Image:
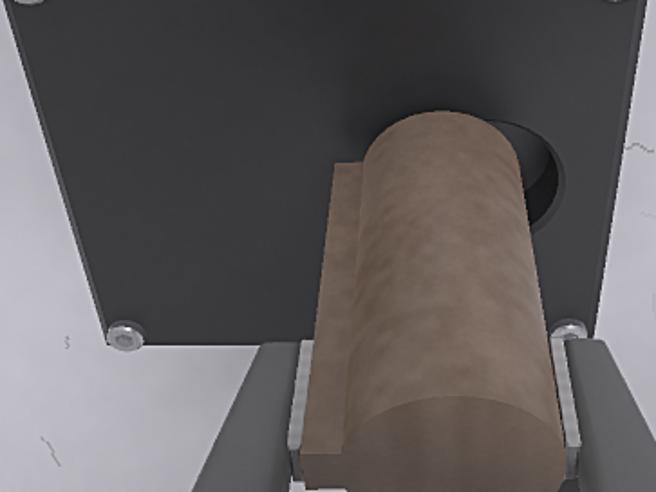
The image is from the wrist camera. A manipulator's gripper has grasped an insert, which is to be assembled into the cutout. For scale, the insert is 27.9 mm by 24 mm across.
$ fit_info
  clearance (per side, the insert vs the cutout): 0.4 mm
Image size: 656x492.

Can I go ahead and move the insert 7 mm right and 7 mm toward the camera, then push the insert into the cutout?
No. That move goes the wrong way. Shift the insert 7 mm right and 7 mm away from the camera. Then guide it straight in.
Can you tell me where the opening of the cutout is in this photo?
(482, 187)
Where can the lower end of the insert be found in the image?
(440, 177)
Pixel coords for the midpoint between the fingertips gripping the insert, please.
(432, 355)
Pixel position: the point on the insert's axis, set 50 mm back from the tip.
(452, 464)
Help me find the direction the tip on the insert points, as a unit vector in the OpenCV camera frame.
[0.00, -0.58, 0.82]
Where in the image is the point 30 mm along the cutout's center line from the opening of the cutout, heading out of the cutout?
(496, 325)
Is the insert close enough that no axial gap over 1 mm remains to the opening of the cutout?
No
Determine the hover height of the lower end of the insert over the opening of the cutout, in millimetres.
6 mm
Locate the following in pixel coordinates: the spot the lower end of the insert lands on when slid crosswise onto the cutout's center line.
(485, 212)
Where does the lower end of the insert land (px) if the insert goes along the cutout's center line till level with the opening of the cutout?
(439, 153)
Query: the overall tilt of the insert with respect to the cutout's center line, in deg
0°
